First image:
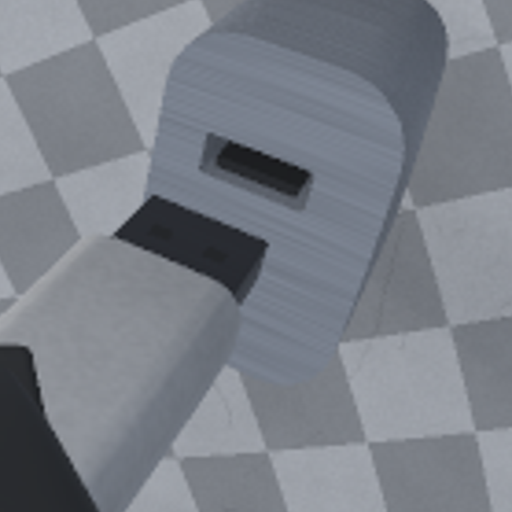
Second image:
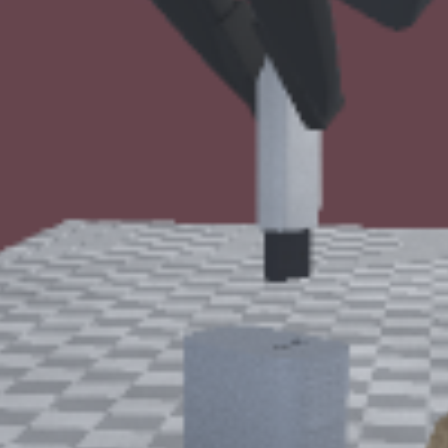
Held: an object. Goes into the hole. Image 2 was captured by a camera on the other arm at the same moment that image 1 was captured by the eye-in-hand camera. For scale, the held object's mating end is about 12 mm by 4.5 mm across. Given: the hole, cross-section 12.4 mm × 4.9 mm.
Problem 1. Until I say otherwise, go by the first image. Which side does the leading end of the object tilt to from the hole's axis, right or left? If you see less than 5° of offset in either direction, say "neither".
neither
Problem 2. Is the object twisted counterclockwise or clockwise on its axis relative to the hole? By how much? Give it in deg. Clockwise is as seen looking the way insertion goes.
0.0°
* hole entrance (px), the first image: [255, 172]
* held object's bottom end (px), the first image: [205, 236]
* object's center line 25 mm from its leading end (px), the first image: [83, 383]
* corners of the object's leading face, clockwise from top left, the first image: [152, 192], [269, 240], [257, 281], [143, 232]
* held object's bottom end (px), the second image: [287, 279]
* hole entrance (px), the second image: [285, 343]
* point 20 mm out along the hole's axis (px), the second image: [287, 260]
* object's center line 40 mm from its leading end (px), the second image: [290, 105]
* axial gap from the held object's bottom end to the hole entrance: 15.6 mm
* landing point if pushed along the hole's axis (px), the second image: [285, 343]
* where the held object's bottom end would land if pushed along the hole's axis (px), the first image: [256, 172]
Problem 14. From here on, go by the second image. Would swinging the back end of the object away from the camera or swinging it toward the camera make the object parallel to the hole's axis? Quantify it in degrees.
away, 0.1°
